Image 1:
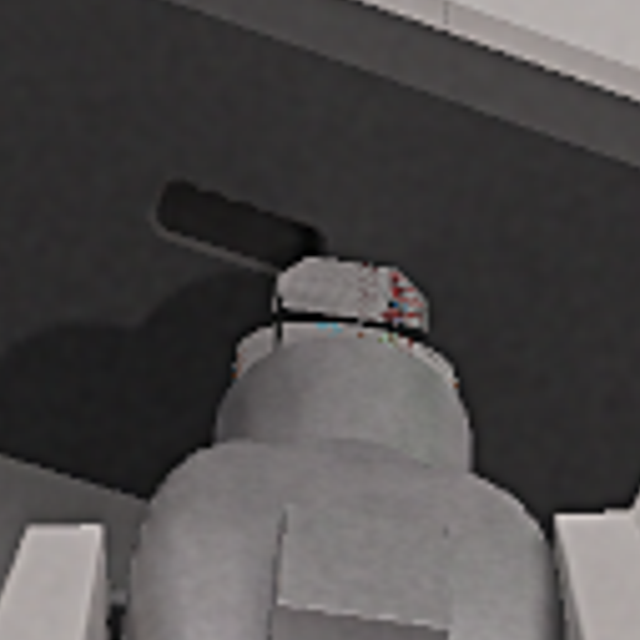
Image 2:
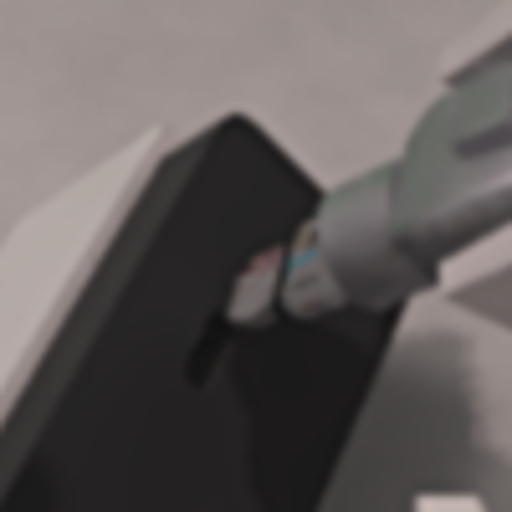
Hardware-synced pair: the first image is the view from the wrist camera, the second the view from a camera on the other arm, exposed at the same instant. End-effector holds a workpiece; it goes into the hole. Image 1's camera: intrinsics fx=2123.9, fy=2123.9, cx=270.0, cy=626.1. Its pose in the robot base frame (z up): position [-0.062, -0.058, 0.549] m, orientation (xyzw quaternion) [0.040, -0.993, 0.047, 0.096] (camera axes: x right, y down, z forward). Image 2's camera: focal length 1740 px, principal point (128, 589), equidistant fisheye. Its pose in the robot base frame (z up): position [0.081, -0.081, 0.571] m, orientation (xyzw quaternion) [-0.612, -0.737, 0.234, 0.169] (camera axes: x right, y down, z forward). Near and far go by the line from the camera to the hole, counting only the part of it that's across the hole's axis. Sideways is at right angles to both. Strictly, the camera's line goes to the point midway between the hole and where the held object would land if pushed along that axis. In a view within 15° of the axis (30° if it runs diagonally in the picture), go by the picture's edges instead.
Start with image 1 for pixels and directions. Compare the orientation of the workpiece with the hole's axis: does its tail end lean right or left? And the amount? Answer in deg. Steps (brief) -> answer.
Tip at (350, 272)
30 mm back along its center line: (341, 465)
If it were straight, that would be at (349, 447)
The difference has a component of 6.3 px left
At about 13.48 px/mm, that's 6.3 / 13.48 = 0.5 mm
Its tail end leans asin(0.5 / 30) = 1° that way, so its tip points right
So: Left, 1 degree
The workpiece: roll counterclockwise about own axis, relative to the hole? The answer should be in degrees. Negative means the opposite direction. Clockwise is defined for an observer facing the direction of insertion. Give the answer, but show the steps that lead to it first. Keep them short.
Across its tip, its midline runs from (303, 265) to (397, 279)
Matched to the hole, that would run from (305, 257) to (394, 287)
So it's rolled about 11° counterclockwise
So: 11
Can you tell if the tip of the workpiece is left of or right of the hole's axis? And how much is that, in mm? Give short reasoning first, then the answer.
Tip at (350, 272), hole at (239, 231)
Gap along the axis ≈ 1.1 mm
Pushed straight in, it lands at (350, 266)
Its miss has a component of 113.3 px right
Scale that way ≈ 11.67 px/mm
Offset = 113.3 / 11.67 = 9.7 mm
So: Right, 9.7 mm
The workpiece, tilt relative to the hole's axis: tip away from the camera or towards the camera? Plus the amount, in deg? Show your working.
Tip at (350, 272)
30 mm back along its center line: (341, 465)
If it were straight, that would be at (349, 447)
The difference has a component of 19.1 px away from the camera
At about 11.71 px/mm, that's 19.1 / 11.71 = 1.6 mm
Its tail end leans asin(1.6 / 30) = 3° that way, so its tip points towards the camera
So: Towards, 3 degrees
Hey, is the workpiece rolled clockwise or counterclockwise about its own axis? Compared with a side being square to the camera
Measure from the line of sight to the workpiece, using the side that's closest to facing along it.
Clockwise
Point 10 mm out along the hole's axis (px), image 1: (233, 282)
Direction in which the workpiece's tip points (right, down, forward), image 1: [0.05, -0.61, 0.79]
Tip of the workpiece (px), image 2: (238, 300)
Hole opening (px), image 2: (210, 349)
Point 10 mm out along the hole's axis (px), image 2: (253, 327)
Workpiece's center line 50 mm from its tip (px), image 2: (486, 193)
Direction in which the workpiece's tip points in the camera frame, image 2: [-0.62, 0.18, 0.76]
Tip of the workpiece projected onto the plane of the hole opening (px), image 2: (233, 302)
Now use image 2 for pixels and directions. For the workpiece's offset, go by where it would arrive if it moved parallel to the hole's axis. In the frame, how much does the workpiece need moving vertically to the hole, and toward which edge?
4.7 mm, toward the bottom edge
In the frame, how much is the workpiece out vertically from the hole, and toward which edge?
4.7 mm, toward the top edge
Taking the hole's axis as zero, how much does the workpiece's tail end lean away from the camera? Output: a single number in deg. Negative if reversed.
1
